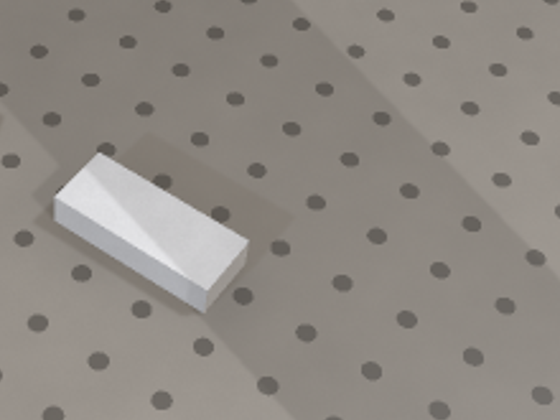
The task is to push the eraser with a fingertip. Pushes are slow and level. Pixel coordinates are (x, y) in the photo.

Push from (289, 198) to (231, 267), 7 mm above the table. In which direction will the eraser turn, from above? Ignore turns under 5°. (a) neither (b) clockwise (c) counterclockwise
b
